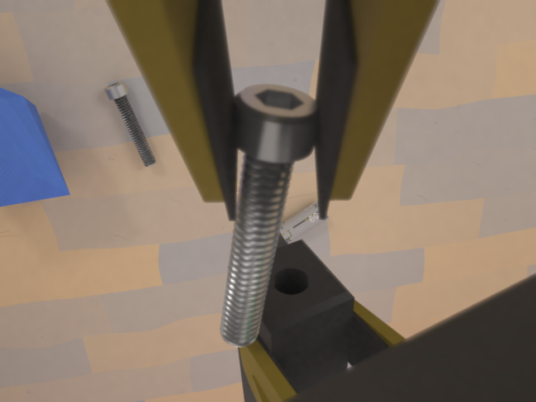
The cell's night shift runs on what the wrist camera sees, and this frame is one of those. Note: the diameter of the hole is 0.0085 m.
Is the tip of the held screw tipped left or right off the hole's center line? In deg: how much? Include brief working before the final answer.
Tip at (238, 331)
50 mm back along its center line: (278, 102)
If it were straight, that would be at (211, 98)
The difference has a component of 67.3 px right
At about 7.19 px/mm, that's 67.3 / 7.19 = 9.4 mm
Its rear end leans asin(9.4 / 50) = 11° that way, so its tip points left
Answer: 11° left
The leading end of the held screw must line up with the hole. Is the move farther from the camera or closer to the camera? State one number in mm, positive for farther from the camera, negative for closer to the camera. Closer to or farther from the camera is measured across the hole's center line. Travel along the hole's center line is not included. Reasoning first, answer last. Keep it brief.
Tip at (238, 331), hole at (291, 281)
Gap along the axis ≈ 0.8 mm
Pushed straight in, it lands at (239, 334)
Its miss has a component of 49.9 px closer to the camera
Scale that way ≈ 3.53 px/mm
Offset = 49.9 / 3.53 = 14.1 mm
Answer: +14.1
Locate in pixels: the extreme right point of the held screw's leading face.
(257, 332)
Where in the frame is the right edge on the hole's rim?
(309, 279)
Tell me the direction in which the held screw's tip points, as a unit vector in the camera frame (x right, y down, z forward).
[-0.15, 0.81, 0.57]
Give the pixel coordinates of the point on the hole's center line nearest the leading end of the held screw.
(291, 278)
